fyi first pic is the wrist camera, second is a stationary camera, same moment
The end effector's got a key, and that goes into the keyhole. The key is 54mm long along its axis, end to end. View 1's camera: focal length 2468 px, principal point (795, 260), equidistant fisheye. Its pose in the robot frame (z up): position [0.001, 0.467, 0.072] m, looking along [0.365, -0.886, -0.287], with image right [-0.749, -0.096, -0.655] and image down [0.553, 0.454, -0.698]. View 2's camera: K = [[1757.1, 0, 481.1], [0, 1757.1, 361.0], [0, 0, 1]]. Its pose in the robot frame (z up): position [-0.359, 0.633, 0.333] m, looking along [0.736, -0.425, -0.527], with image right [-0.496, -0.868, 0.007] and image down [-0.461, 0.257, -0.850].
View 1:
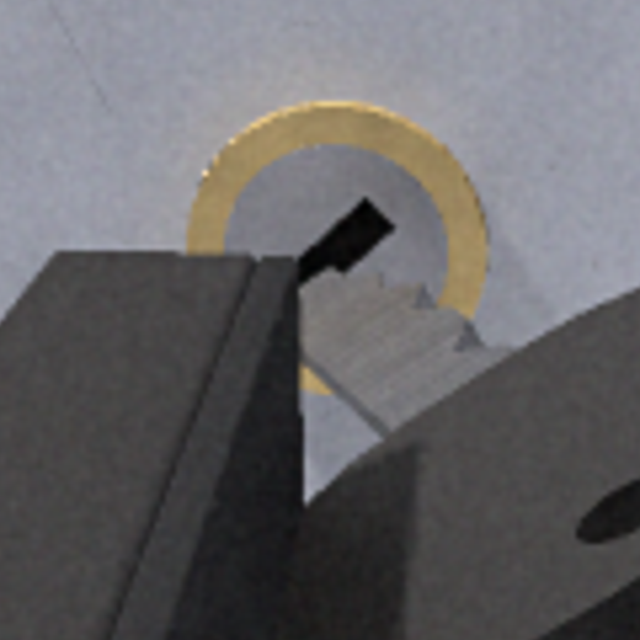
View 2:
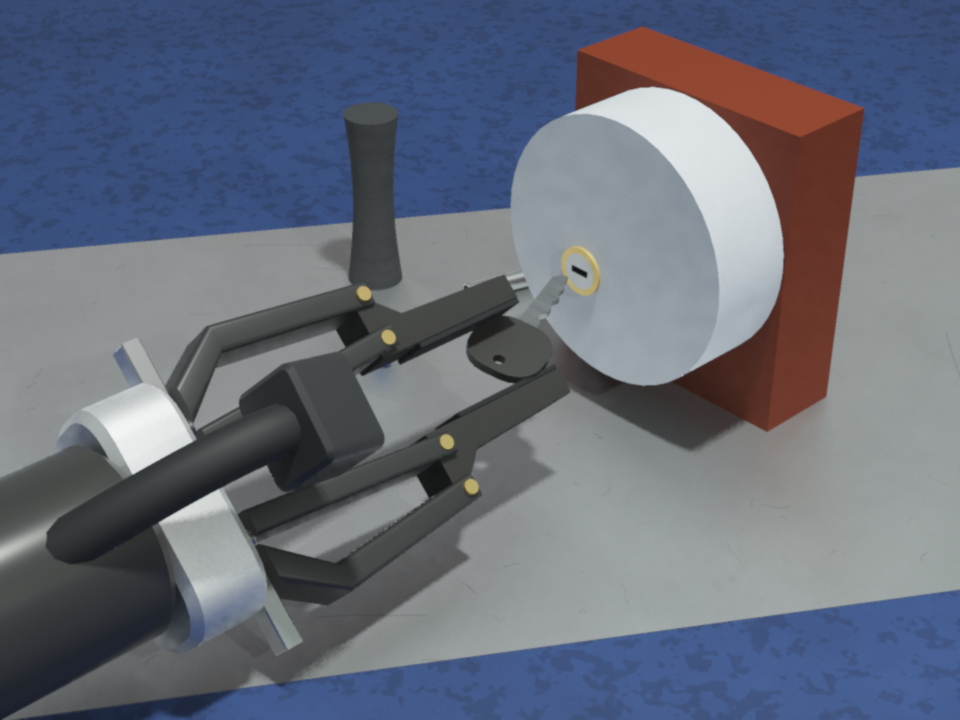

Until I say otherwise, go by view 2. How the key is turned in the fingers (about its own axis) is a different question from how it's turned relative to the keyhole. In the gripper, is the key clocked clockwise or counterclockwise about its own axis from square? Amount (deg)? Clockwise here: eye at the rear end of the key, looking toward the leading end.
counterclockwise, 30°
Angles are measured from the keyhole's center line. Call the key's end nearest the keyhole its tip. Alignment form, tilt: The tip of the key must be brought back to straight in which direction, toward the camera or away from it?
The tip must be brought back 11° toward the camera.
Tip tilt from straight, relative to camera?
11° away from the camera.
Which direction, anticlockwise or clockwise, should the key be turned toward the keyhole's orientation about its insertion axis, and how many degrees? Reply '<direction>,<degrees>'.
anticlockwise,15
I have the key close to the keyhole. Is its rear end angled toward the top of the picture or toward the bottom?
Bottom
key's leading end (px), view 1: (323, 293)
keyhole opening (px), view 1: (335, 253)
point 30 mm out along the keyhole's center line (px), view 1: (271, 463)
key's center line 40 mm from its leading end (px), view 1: (562, 478)
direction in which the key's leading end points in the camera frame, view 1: [-0.41, -0.17, 0.90]
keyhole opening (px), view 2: (579, 271)
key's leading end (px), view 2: (565, 278)
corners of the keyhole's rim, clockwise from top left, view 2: (571, 264), (587, 272), (587, 278), (571, 270)
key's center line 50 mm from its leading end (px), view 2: (497, 364)
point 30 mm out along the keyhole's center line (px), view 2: (514, 301)
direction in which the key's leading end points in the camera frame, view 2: [0.45, -0.57, 0.69]
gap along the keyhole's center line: 7 mm
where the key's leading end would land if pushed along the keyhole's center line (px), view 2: (579, 271)
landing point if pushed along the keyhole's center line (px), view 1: (335, 253)
